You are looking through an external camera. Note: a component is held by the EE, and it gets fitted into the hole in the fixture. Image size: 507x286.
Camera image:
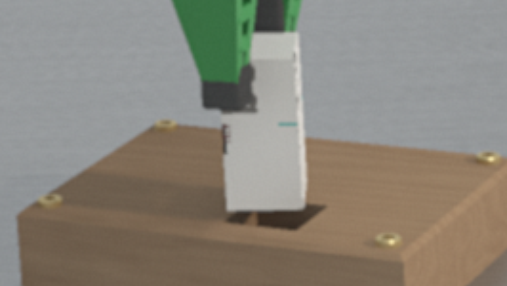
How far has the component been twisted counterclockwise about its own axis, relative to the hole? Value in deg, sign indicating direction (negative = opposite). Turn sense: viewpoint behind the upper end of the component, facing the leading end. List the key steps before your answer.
Across its leading end, its midline runs from [229, 196] to [304, 195]
Matched to the hole, that would run from [233, 191] to [301, 200]
So it's rolled about 21° counterclockwise
So: 21
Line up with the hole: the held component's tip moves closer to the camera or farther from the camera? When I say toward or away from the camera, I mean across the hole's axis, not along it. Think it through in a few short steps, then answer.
Leading end at [267, 196], hole at [275, 214]
Gap along the axis ≈ 3.1 mm
Pushed straight in, it lands at [268, 210]
Its miss has a component of 4.0 px farther from the camera
Scale that way ≈ 1.54 px/mm
Offset = 4.0 / 1.54 = 2.6 mm
So: Closer
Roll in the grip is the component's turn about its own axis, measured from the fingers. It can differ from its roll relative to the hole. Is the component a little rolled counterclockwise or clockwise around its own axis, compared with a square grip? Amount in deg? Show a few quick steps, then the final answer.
Across its leading end, its midline runs from [229, 196] to [304, 195]
Square in the fingers, that would run from [232, 192] to [302, 199]
So it's rolled about 17° counterclockwise
So: Counterclockwise, 17 degrees
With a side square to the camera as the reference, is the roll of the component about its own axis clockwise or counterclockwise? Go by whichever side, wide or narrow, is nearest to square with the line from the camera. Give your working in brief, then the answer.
Across its leading end, its midline runs from [229, 196] to [304, 195]
Square to the camera, that would run from [229, 198] to [304, 194]
So it's rolled about 4° clockwise
So: Clockwise
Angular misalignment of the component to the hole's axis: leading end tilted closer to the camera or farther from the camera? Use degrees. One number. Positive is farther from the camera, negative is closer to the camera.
3
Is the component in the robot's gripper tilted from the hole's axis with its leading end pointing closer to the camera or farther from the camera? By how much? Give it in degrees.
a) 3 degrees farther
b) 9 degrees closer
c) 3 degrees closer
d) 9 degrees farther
a
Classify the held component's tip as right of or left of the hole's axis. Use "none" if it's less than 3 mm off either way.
none
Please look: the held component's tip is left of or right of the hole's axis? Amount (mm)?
Left, 1.5 mm
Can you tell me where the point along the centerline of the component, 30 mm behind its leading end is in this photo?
[259, 63]
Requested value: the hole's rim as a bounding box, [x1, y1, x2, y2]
[221, 197, 328, 231]
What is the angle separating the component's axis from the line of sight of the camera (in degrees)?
68 degrees
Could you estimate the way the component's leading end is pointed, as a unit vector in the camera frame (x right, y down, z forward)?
[0.09, 0.97, 0.24]
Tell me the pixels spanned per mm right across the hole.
4.7
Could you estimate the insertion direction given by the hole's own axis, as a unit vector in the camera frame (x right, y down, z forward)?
[0.08, 0.98, 0.19]
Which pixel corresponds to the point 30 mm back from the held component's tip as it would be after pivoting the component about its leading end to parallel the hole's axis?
[259, 60]
